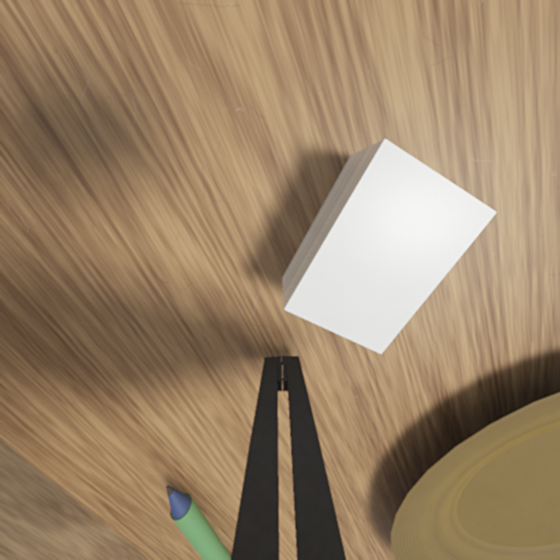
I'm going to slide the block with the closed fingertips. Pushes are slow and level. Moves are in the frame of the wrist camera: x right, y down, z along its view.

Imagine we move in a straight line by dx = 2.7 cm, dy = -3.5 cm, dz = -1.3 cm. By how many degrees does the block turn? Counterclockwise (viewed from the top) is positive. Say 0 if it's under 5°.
16

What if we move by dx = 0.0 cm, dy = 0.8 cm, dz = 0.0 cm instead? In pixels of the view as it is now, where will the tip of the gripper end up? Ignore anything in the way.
(281, 376)
